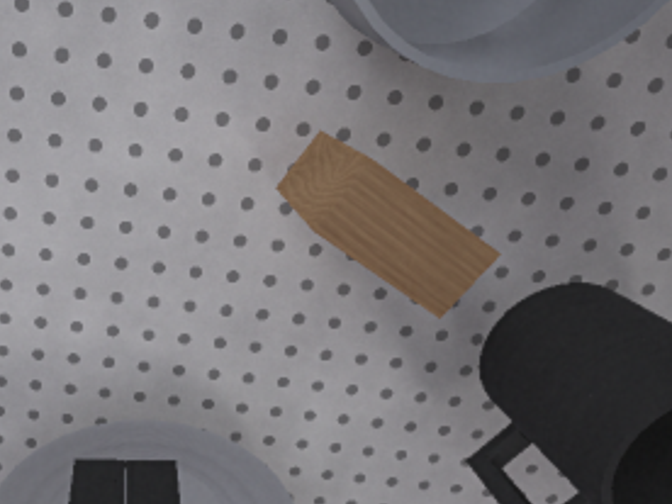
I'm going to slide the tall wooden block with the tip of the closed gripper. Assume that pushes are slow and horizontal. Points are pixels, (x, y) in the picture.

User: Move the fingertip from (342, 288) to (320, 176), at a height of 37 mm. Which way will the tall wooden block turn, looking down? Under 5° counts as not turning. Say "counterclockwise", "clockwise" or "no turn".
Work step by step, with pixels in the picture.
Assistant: In the picture, it goes mostly up.
The center of mass is at (375, 217). Projected to the push's height, it's at (379, 220).
The push's line passes left of the center of mass.
Pushing up, left of the center of mass, turns it clockwise.
Answer: clockwise
